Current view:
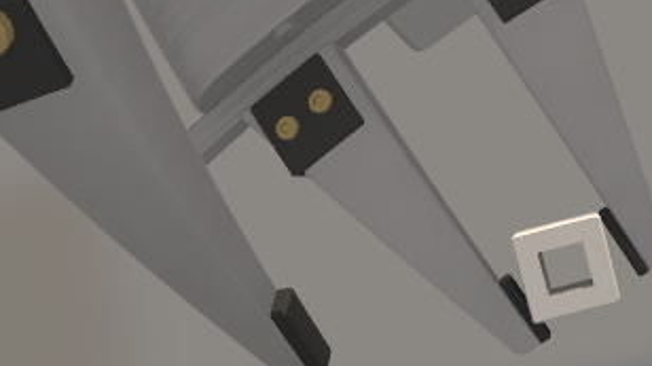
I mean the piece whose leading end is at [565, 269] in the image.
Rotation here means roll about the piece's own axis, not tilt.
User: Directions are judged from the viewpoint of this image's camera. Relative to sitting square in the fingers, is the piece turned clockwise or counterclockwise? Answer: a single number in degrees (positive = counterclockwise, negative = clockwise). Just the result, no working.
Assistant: -20
